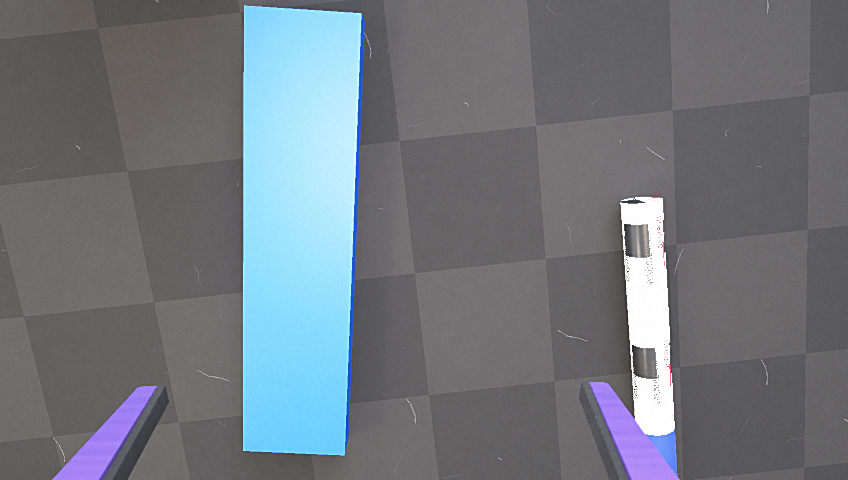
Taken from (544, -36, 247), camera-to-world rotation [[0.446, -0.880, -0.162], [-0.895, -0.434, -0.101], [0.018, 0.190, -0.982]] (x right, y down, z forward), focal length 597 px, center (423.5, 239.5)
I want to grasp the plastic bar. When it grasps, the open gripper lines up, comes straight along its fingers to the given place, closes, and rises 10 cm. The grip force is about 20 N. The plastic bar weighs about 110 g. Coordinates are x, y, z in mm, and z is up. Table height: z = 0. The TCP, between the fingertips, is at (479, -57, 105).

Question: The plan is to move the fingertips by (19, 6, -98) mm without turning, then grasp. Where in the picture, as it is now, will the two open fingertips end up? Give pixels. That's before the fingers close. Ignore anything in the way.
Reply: (267, 241) and (523, 240)

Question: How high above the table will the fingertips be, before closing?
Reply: 7 mm

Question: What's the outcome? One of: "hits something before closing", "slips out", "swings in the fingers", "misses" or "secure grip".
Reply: hits something before closing
